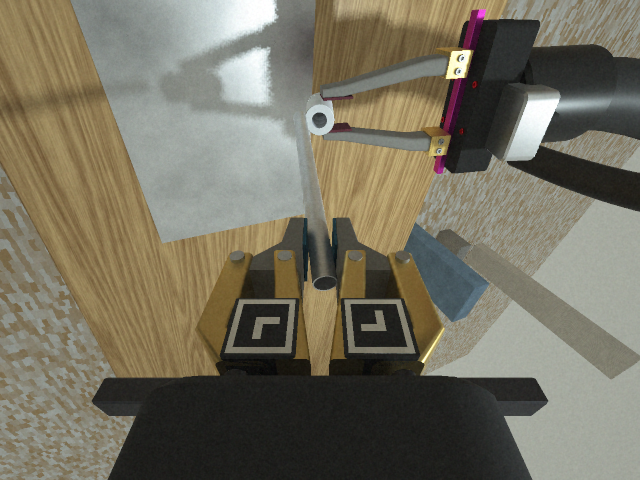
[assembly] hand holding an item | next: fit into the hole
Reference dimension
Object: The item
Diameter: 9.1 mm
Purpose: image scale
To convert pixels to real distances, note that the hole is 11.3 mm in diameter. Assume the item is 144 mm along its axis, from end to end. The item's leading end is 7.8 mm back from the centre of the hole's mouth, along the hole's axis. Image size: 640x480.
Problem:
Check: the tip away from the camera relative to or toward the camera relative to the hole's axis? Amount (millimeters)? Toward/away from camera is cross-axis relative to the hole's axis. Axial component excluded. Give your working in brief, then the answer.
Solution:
Tip at (299, 117), hole at (319, 120)
Gap along the axis ≈ 7.8 mm
Pushed straight in, it lands at (300, 114)
Its miss has a component of 3.9 px toward the camera
Scale that way ≈ 1.42 px/mm
Offset = 3.9 / 1.42 = 2.7 mm
Answer: Toward, 2.7 mm
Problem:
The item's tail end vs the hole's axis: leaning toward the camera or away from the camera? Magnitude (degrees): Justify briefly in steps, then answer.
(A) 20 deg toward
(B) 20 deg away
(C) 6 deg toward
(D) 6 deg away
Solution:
If it were straight, the item would be seen about 16° from end-on
It's seen about 22° from end-on
Its tail end leans 22 - 16 = 6° away from the camera, so its tip points toward the camera
Answer: D
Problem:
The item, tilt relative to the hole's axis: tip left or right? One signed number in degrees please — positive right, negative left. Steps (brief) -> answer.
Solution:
Tip at (299, 117)
50 mm back along its center line: (305, 151)
If it were straight, that would be at (294, 143)
The difference has a component of 10.8 px right
At about 1.74 px/mm, that's 10.8 / 1.74 = 6.2 mm
Its tail end leans asin(6.2 / 50) = 7° that way, so its tip points left
Answer: -7
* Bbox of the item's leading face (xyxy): [293, 110, 306, 123]
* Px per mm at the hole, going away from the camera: 1.4
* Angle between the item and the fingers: 9 deg
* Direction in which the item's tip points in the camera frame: [-0.11, -0.71, 0.70]
